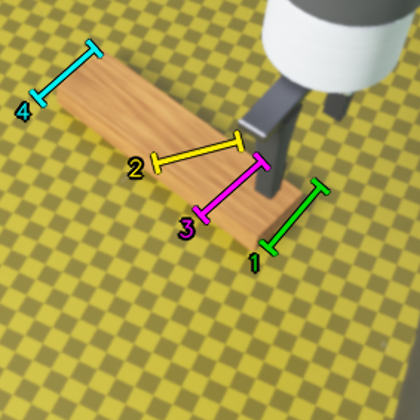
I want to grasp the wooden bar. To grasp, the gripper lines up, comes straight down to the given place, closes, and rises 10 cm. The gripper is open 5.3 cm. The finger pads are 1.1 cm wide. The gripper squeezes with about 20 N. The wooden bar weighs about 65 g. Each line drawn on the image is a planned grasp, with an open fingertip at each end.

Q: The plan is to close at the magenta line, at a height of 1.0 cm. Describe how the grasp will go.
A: It's held firmly, and lifts cleanly.
